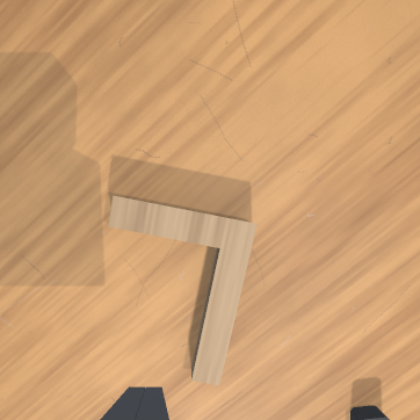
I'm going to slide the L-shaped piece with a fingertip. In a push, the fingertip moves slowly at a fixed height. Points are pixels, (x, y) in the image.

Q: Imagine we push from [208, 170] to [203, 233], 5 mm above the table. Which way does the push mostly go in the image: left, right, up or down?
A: down

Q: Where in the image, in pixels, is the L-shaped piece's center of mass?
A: [200, 271]

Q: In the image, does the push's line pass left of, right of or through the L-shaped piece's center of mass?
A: Through it

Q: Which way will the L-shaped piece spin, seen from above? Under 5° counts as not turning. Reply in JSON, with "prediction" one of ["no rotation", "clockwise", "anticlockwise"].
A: {"prediction": "no rotation"}
